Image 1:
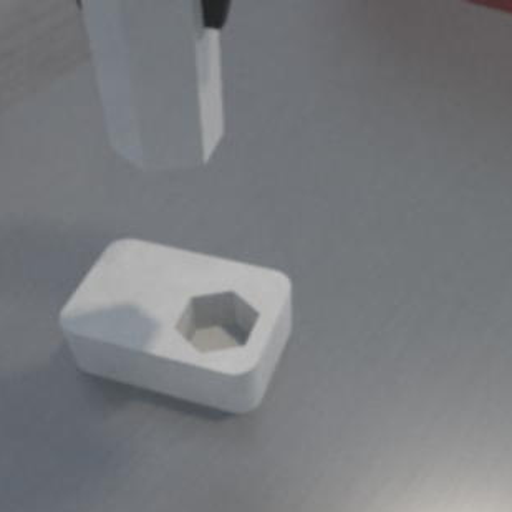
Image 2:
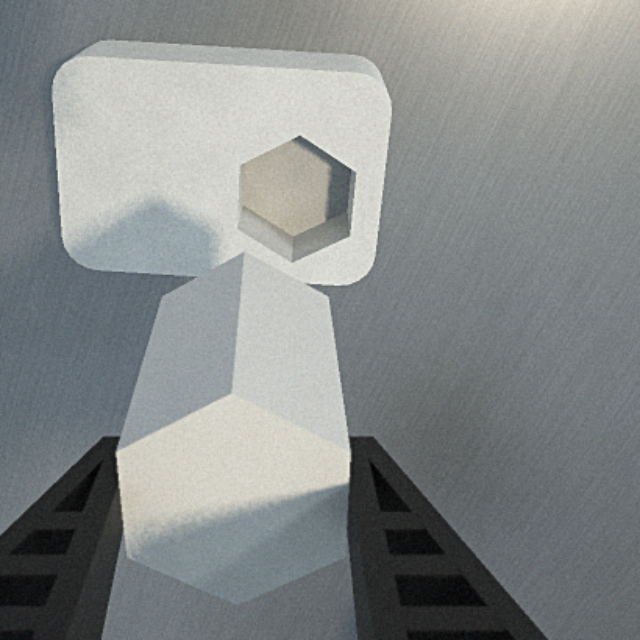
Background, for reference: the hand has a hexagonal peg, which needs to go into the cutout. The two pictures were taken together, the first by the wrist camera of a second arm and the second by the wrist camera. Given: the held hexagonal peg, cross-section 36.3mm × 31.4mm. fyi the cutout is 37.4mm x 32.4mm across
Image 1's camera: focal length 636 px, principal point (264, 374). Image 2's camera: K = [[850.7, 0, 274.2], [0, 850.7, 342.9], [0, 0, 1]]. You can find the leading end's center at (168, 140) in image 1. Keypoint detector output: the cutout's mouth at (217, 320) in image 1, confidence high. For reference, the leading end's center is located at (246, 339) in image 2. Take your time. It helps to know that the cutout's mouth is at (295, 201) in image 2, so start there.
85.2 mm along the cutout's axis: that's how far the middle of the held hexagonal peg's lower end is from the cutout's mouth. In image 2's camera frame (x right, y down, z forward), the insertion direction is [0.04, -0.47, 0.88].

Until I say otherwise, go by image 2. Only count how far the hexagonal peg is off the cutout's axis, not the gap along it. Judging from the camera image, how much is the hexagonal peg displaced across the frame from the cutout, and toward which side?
8.2 mm toward the left
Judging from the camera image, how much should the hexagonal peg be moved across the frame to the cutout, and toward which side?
8.2 mm toward the right
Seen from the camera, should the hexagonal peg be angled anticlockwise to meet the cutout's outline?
No
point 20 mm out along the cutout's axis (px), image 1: (212, 287)
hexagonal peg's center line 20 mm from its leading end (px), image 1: (160, 79)
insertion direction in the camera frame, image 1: [0.04, 0.59, 0.80]
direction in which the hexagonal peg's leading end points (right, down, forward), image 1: [-0.01, 0.60, 0.80]
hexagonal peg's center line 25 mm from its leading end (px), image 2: (241, 406)
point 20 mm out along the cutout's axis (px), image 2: (294, 225)
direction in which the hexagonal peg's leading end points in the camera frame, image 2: [0.00, -0.45, 0.89]
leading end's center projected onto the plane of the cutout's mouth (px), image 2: (266, 200)
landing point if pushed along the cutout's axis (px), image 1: (199, 316)
